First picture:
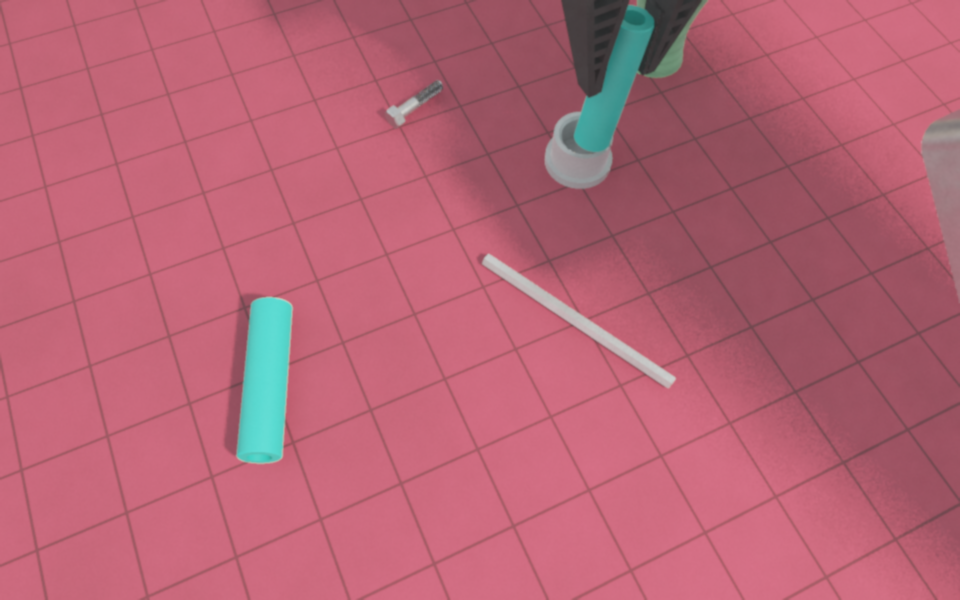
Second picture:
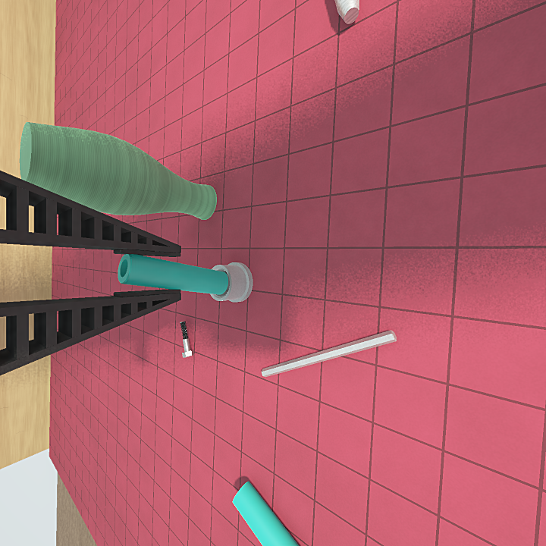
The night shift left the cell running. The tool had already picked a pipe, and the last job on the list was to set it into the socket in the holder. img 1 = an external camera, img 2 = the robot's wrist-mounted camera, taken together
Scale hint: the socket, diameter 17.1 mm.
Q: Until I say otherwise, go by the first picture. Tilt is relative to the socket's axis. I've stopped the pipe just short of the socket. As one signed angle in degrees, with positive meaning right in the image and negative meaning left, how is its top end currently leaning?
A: 5°

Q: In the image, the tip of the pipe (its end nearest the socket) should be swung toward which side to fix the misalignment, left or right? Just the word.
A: right

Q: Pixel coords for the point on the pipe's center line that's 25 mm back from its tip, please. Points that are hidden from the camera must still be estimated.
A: (609, 87)

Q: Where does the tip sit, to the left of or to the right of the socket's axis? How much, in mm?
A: 3.5 mm right

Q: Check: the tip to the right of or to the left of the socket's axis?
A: right

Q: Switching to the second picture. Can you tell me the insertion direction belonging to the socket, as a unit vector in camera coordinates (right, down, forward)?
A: [0.60, 0.00, 0.80]

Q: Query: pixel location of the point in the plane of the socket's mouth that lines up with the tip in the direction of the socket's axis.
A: (224, 282)

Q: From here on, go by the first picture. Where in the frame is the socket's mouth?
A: (583, 134)

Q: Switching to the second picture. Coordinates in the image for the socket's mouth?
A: (219, 282)

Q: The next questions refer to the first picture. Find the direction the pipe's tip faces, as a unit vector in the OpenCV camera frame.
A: [-0.14, 0.56, 0.82]

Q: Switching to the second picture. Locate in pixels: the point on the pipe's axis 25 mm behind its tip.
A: (183, 277)

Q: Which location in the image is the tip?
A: (220, 283)

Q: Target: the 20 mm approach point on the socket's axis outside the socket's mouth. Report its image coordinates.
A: (191, 284)

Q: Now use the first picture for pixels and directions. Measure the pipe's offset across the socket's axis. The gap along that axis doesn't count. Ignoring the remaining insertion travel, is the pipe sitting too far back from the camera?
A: No.

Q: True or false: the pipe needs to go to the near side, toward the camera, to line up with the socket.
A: False

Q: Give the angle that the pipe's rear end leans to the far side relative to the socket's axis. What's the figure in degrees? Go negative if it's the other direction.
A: 8

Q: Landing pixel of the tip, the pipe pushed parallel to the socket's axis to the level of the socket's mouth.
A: (590, 144)

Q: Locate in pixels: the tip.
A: (592, 138)

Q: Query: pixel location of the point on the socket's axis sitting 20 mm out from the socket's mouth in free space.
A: (591, 99)

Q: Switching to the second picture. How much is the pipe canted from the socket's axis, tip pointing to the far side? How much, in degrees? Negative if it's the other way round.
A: -2

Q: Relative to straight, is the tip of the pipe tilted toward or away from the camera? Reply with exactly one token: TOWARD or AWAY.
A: TOWARD
